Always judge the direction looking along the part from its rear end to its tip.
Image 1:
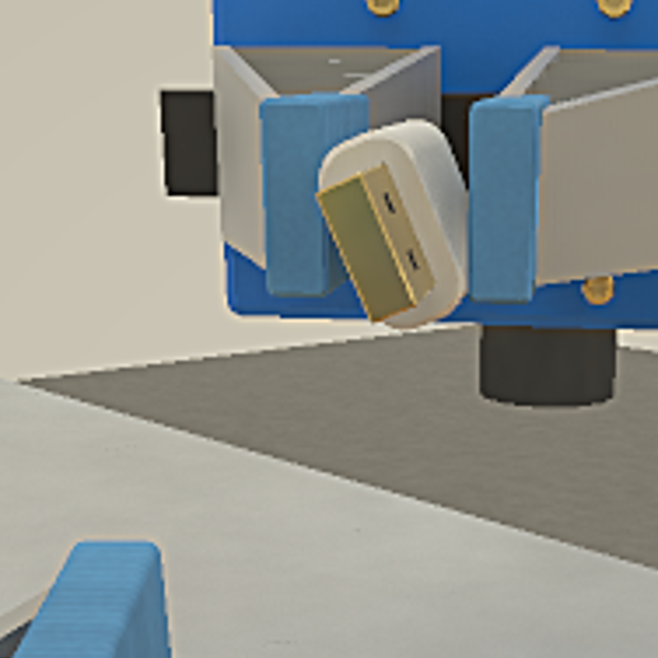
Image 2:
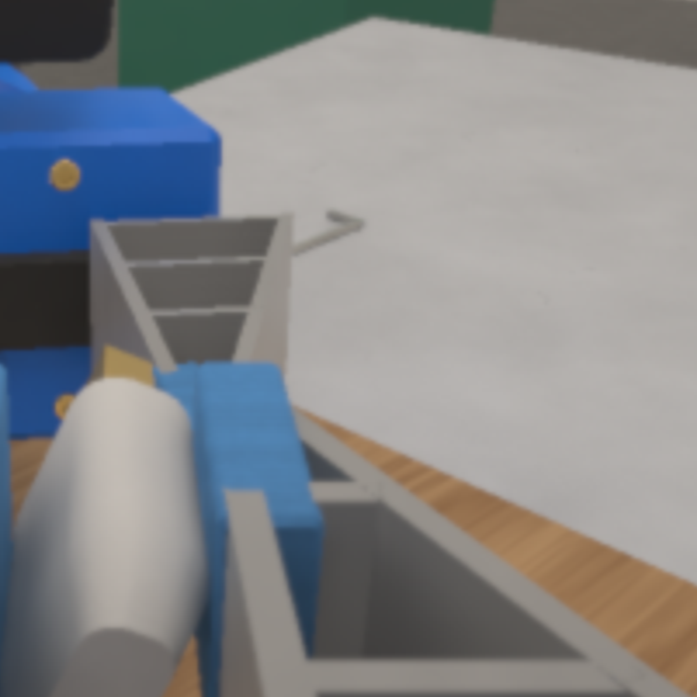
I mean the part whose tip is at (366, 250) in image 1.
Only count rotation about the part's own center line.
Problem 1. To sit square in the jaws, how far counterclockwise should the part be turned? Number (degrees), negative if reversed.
24
